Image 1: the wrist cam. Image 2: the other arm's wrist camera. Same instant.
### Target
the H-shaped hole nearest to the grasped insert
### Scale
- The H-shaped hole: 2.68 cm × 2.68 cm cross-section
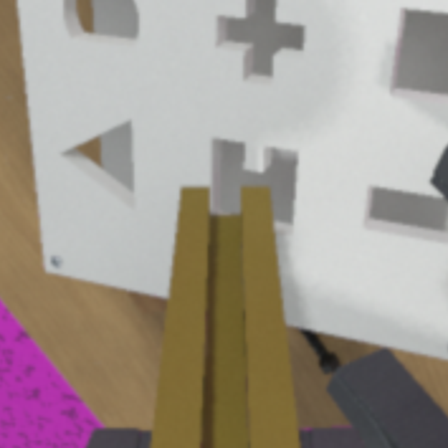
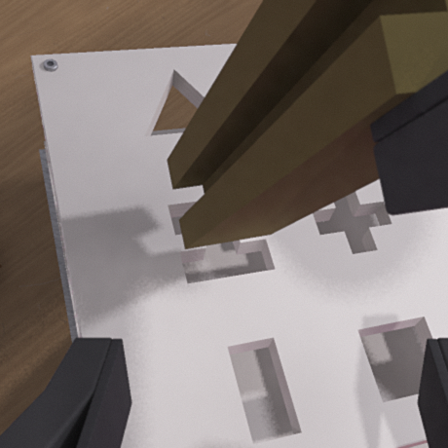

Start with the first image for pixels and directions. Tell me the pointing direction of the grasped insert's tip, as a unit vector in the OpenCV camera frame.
[0.00, -0.54, 0.84]
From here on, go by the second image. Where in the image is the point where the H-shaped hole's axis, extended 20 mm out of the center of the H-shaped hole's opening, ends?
[231, 201]
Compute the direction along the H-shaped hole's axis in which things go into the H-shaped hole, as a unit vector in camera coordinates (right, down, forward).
[-0.20, 0.44, 0.88]
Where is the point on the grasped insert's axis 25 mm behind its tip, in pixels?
[244, 176]
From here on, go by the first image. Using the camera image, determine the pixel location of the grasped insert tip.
[225, 226]
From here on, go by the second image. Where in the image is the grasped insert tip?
[219, 198]
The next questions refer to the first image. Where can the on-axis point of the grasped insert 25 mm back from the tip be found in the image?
[225, 267]
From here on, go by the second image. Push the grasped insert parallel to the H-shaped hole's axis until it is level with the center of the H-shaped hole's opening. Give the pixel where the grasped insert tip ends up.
[210, 237]
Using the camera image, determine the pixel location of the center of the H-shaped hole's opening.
[221, 236]
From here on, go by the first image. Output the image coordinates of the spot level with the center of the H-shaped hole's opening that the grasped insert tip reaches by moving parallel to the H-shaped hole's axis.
[251, 198]
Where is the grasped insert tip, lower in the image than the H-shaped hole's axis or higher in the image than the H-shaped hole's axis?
lower
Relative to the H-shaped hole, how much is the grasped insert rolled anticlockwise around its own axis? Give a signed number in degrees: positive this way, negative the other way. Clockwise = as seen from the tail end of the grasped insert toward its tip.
1.6
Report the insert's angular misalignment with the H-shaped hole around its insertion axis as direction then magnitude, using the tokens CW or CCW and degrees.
CCW 1.6
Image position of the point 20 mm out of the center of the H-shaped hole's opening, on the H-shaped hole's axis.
[228, 213]
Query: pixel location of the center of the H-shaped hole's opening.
[252, 187]
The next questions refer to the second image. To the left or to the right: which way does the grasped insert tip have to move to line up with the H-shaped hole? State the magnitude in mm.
3.2 mm right
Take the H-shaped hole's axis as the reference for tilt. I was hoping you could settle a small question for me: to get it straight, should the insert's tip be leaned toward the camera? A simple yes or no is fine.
Yes
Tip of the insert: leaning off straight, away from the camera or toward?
Away
